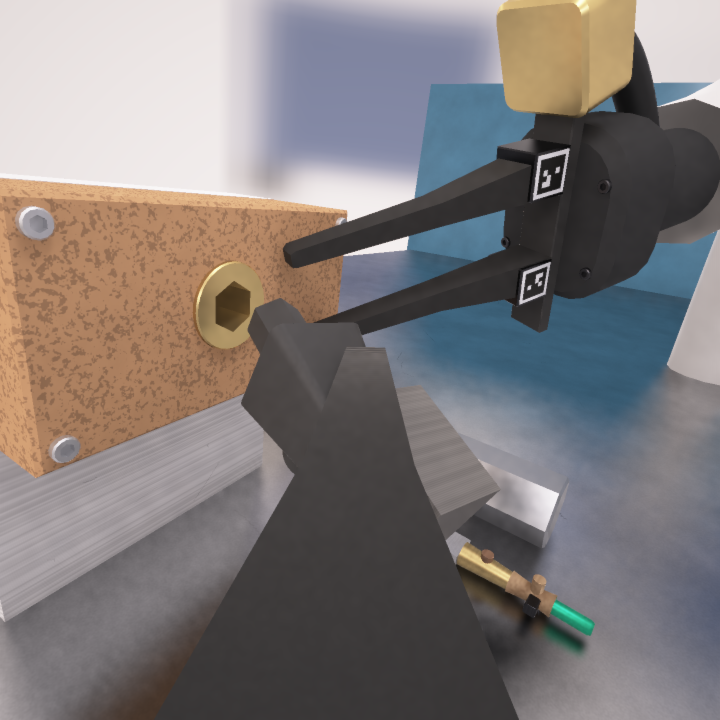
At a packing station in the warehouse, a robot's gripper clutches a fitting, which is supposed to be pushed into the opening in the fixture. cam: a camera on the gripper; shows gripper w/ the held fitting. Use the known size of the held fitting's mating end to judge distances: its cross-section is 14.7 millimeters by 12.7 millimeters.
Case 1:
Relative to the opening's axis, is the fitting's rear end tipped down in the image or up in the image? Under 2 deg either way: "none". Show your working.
Leading end at [271, 318]
20 mm back along its center line: [303, 370]
If it were straight, that would be at [332, 336]
The difference has a component of 41.0 px down in the image
At about 4.02 px/mm, that's 41.0 / 4.02 = 10.2 mm
Its rear end leans asin(10.2 / 20) = 31° that way, so its leading end points up in the image
So: down
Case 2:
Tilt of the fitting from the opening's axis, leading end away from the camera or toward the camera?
away
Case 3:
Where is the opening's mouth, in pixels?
[233, 306]
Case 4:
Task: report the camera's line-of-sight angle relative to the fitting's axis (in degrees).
48 deg
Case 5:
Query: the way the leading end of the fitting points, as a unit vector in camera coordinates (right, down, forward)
[-0.49, -0.70, 0.52]
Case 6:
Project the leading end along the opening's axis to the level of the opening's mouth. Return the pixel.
[233, 306]
